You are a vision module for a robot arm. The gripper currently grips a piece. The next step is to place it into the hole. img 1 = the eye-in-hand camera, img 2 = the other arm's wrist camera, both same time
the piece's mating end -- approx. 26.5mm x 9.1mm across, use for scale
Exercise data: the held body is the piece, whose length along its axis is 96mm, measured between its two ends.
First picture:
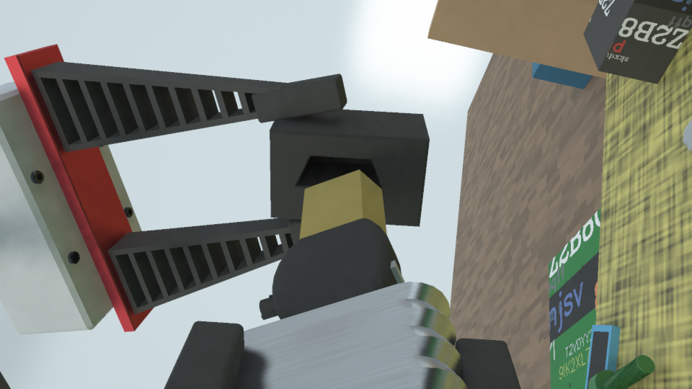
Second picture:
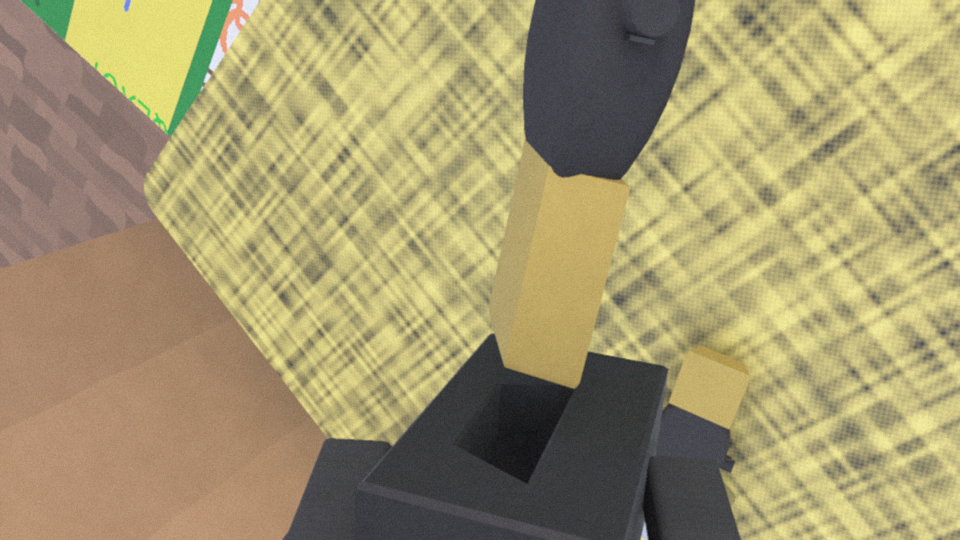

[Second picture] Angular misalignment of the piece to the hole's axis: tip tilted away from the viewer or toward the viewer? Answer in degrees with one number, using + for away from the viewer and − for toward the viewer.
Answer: -1
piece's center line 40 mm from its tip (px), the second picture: [593, 53]
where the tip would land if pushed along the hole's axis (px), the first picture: [339, 174]
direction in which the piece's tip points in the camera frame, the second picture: [-0.20, 0.94, 0.29]
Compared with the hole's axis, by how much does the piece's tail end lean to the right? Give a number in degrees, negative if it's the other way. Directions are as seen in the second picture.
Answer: 8
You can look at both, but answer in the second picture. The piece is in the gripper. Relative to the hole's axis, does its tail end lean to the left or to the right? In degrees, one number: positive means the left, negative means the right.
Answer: -8
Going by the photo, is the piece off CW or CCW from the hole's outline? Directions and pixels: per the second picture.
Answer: It's off 25° CCW.
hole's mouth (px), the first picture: [340, 173]
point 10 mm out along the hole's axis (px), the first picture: [338, 186]
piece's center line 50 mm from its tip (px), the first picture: [336, 299]
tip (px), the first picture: [337, 189]
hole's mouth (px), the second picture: [517, 418]
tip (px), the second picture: [526, 342]
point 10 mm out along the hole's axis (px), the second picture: [522, 355]
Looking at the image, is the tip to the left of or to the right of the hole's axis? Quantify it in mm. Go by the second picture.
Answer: right, 0.3 mm
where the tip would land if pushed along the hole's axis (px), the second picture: [519, 418]
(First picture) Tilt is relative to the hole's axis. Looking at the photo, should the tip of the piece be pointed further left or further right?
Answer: It should be pointed further right.
